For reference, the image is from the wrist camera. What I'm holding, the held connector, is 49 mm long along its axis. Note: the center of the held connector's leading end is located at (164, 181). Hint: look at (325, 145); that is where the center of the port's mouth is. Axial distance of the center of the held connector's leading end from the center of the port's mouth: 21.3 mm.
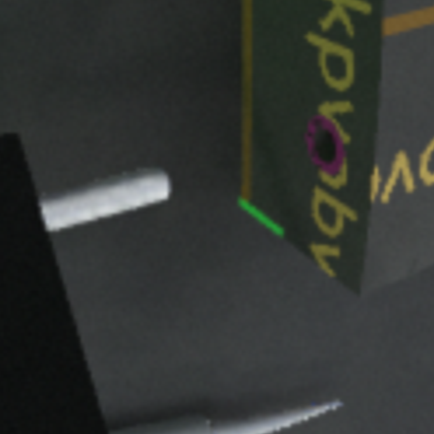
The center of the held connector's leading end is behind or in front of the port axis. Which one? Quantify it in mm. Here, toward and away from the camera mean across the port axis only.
behind, 2.2 mm
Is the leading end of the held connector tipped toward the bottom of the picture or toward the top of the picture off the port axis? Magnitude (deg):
0°
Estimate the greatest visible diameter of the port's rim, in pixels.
38 px
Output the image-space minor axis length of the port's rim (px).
21 px
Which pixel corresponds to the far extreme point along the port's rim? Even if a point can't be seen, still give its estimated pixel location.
(315, 148)
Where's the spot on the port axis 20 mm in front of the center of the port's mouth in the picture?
(185, 188)
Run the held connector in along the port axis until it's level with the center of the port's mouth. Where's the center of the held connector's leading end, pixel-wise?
(312, 136)
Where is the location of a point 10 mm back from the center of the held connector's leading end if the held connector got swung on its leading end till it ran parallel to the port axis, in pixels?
(84, 203)
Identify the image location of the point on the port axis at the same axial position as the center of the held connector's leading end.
(175, 191)
